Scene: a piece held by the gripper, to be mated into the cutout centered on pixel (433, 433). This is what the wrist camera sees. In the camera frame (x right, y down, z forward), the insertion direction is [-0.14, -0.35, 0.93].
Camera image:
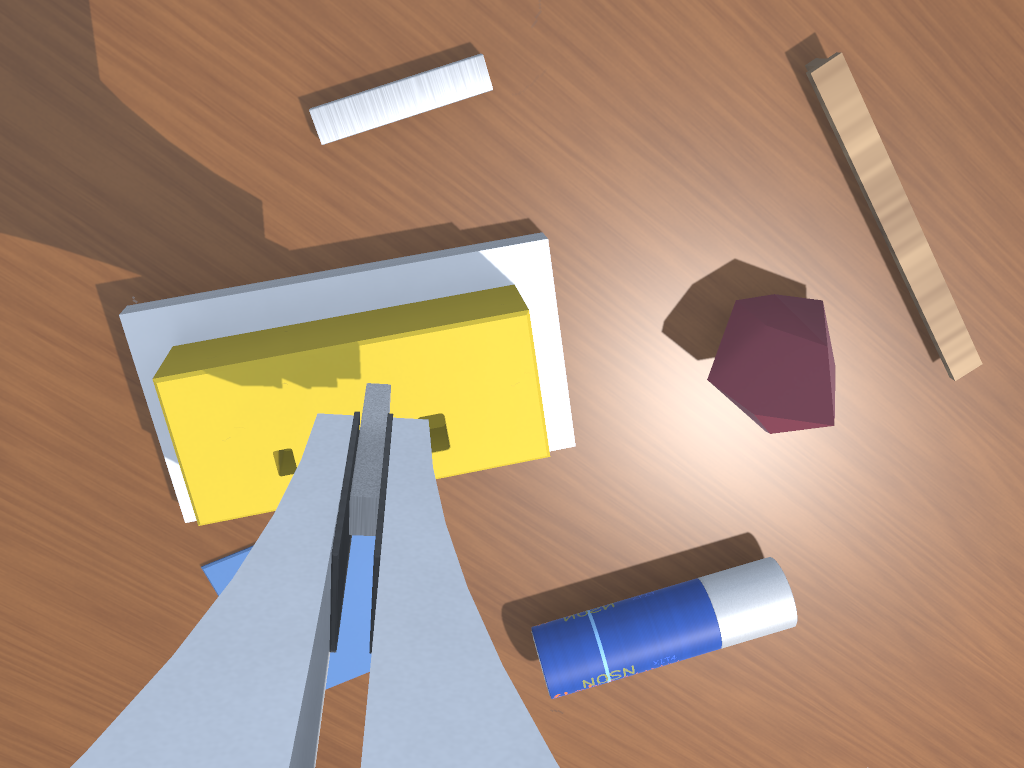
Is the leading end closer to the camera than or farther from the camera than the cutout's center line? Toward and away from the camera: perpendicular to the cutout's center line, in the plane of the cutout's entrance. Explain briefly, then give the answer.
Leading end at [378, 400], cutout at [433, 433]
Gap along the axis ≈ 10.2 mm
Pushed straight in, it lands at [377, 381]
Its miss has a component of 57.4 px closer to the camera
Scale that way ≈ 4.61 px/mm
Offset = 57.4 / 4.61 = 12.5 mm
=> Closer

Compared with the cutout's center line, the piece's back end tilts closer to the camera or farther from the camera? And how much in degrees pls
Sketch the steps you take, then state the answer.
Leading end at [378, 400]
30 mm back along its center line: [367, 491]
If it were straight, that would be at [379, 470]
The difference has a component of 20.6 px farther from the camera
At about 5.67 px/mm, that's 20.6 / 5.67 = 3.6 mm
Its back end leans asin(3.6 / 30) = 7° that way, so its leading end points closer to the camera
=> Farther, 7 degrees

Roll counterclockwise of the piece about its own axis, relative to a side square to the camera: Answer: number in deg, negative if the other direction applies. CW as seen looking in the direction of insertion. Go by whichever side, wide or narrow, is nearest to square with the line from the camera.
4

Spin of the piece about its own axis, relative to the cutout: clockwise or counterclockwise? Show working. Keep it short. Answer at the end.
Across its leading end, its midline runs from [365, 399] to [390, 401]
Matched to the cutout, that would run from [366, 402] to [390, 398]
So it's rolled about 14° clockwise
=> Clockwise

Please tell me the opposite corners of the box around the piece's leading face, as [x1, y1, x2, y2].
[365, 382, 391, 418]

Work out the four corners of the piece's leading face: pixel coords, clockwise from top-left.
[366, 382], [391, 384], [389, 418], [365, 416]

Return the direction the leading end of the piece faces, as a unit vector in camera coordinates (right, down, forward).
[-0.07, -0.47, 0.88]

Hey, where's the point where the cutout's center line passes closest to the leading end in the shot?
[437, 454]
